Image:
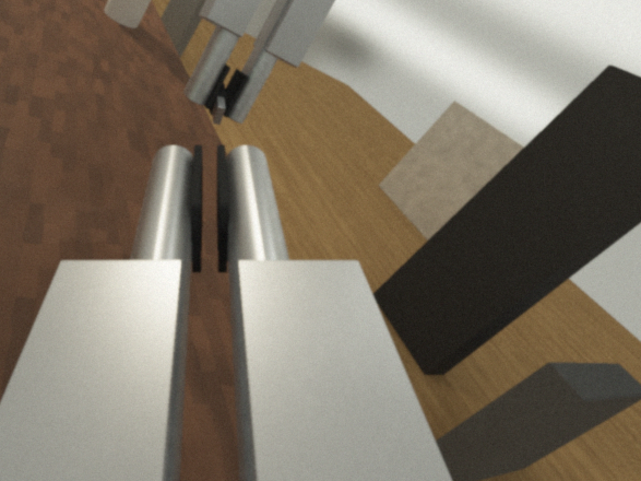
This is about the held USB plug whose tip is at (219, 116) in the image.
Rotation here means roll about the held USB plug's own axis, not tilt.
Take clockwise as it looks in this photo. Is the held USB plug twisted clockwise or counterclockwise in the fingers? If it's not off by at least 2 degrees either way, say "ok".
Counterclockwise

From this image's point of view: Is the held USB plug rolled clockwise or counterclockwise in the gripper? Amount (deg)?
Counterclockwise, 16 degrees
